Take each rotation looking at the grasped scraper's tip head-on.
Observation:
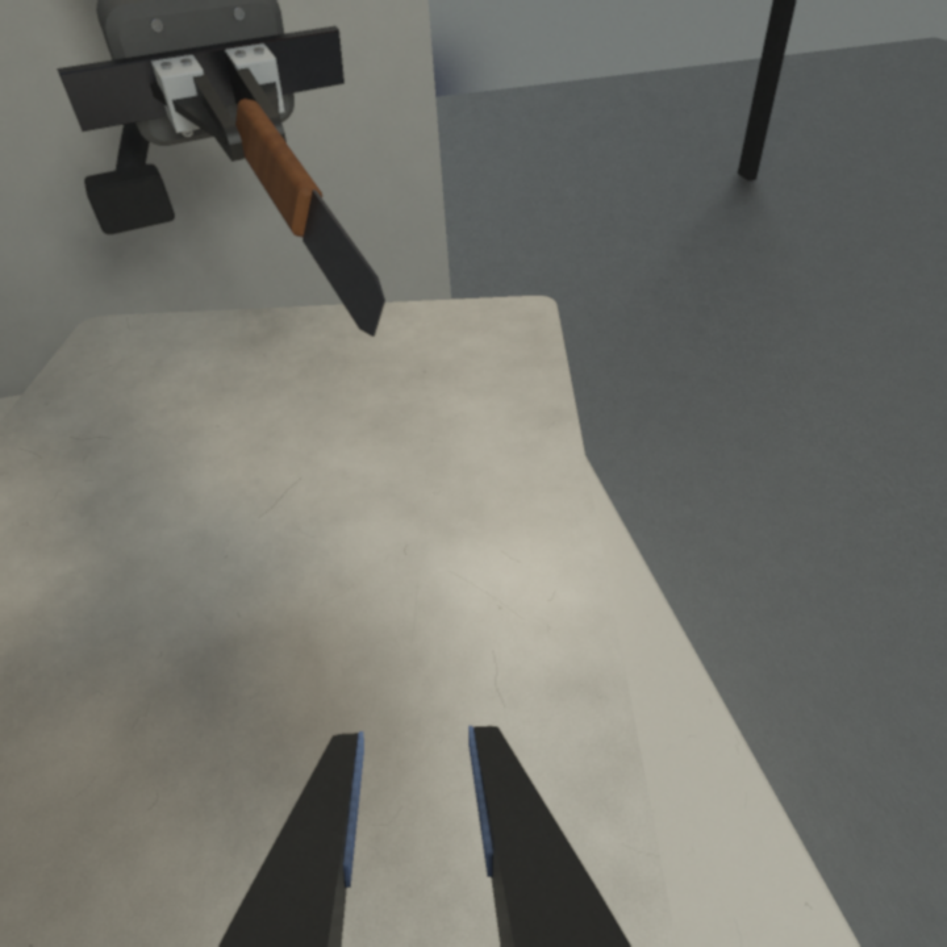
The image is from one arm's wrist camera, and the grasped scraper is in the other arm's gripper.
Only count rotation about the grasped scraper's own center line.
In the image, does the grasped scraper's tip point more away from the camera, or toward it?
toward
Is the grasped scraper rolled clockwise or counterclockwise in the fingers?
clockwise
